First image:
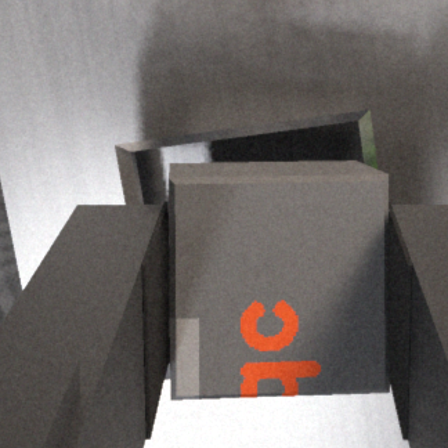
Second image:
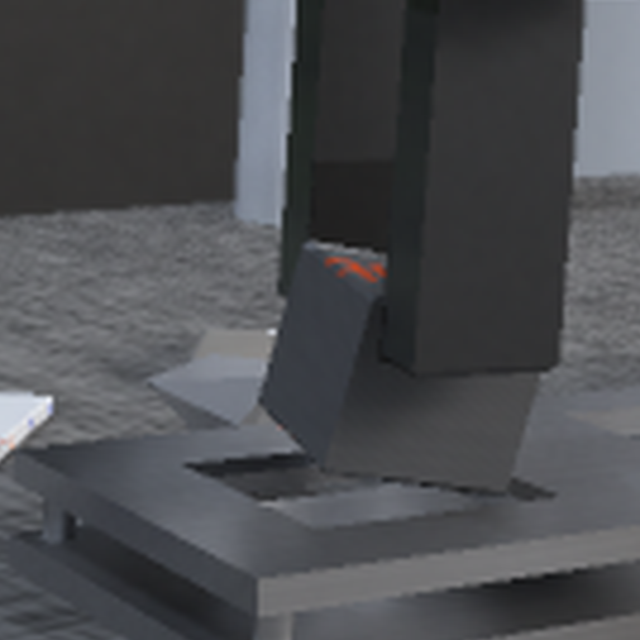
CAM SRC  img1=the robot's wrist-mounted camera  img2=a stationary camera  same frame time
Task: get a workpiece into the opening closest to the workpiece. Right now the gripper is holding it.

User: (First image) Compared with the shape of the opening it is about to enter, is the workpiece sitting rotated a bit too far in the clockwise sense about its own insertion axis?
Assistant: Yes
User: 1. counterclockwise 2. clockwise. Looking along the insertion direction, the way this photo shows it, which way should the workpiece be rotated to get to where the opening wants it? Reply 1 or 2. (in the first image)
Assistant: 1
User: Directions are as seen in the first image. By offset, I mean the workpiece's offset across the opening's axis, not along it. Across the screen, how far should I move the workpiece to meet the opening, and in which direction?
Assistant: 0.7 mm to the left
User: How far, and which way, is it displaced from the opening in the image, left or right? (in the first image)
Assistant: 0.7 mm right
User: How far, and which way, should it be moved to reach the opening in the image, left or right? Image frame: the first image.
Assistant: 0.7 mm left
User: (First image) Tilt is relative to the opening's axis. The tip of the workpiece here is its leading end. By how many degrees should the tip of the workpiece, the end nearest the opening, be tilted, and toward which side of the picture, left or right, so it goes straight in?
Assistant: 6° to the right
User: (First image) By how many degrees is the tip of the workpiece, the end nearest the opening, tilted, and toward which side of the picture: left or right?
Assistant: 6° to the left
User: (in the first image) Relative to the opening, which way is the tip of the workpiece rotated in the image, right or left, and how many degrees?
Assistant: Left, 6 degrees
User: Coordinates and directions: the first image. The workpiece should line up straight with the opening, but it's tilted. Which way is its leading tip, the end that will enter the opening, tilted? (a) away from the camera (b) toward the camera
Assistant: a
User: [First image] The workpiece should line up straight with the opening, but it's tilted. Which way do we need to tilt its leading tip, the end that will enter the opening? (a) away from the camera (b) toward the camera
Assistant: b
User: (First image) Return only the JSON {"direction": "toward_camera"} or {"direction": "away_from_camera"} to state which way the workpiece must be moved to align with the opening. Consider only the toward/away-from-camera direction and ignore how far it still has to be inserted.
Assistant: {"direction": "away_from_camera"}
